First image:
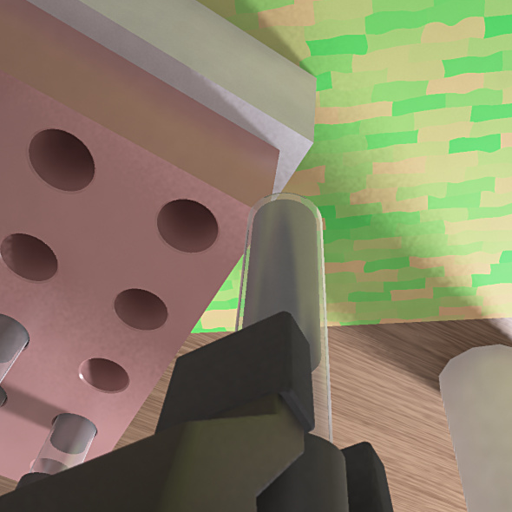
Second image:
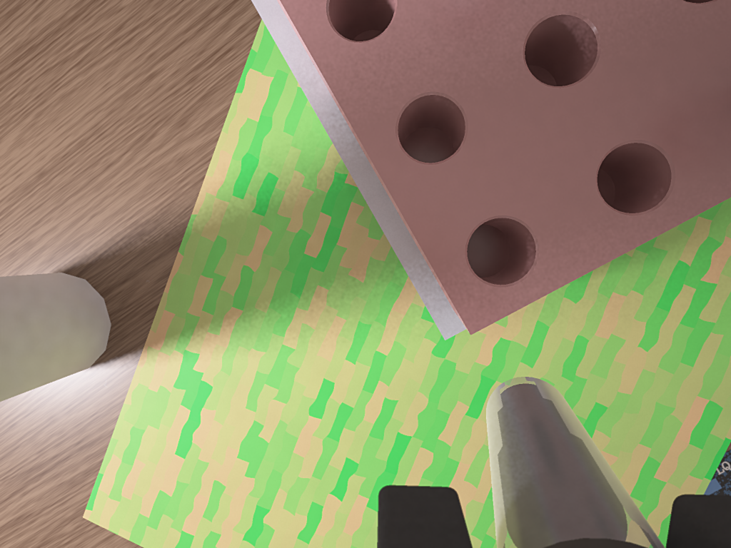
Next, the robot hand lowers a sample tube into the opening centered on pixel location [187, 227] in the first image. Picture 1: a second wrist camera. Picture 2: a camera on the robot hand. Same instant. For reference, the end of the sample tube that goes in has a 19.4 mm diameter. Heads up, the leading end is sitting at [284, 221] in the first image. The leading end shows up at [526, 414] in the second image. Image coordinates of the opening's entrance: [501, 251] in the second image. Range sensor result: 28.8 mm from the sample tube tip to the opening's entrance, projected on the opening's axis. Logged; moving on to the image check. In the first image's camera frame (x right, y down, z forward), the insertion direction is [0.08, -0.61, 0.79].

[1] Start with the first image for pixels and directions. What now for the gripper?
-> Swing the sample tube's back end 5 deg left and 7 deg to the near side, pivoting on its leading end. Shift the sample tube 26.8 mm left and 29.7 mm to the far side. Then push it straight in.
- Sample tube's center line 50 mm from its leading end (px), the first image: [279, 381]
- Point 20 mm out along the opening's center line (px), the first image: [173, 261]
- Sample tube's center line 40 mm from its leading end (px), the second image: [558, 504]
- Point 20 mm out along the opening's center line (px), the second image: [517, 251]
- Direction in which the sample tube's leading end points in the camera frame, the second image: [0.25, -0.02, 0.97]
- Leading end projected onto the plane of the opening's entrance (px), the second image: [502, 379]
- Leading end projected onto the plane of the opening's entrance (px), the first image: [290, 173]

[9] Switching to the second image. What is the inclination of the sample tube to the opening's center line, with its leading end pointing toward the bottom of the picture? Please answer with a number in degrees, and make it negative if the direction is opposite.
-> 2

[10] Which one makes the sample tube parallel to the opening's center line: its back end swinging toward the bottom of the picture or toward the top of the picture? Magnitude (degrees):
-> Down, 2 deg

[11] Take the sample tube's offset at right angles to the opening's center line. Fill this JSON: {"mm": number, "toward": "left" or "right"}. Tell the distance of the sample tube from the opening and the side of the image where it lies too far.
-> {"mm": 0.9, "toward": "right"}

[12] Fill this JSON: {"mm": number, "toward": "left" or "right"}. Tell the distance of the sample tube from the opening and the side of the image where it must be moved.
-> {"mm": 0.9, "toward": "left"}
